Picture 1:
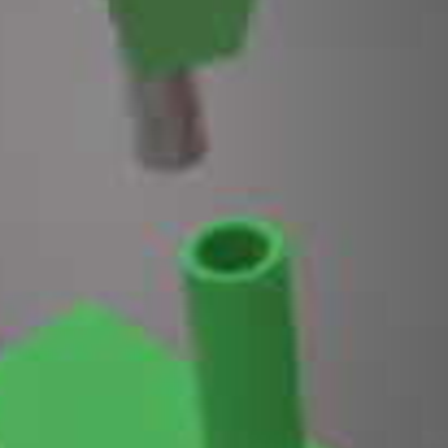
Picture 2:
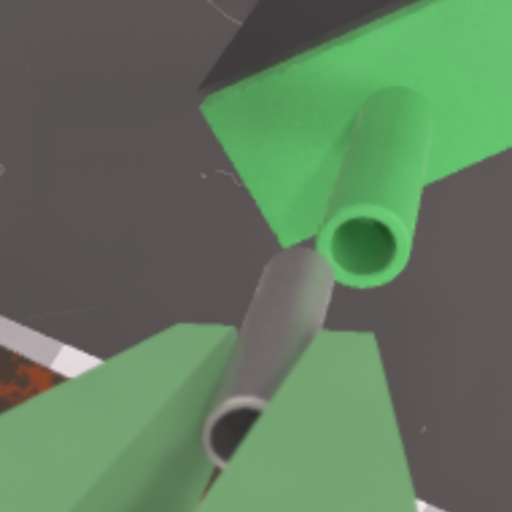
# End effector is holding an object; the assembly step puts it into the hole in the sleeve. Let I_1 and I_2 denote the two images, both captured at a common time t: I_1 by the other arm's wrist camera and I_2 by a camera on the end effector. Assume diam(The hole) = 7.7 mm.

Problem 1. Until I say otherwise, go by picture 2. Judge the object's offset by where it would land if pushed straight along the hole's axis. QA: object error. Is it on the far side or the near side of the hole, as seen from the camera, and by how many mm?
Near side, 4.5 mm

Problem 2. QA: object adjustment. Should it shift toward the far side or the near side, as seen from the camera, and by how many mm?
Far side, 4.5 mm

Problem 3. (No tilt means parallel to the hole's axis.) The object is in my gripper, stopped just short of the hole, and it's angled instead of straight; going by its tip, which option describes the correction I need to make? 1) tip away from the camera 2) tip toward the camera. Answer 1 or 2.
2

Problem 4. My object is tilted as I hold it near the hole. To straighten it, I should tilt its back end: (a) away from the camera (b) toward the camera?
a

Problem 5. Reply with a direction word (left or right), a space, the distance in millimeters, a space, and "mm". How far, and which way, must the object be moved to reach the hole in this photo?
right 5.7 mm
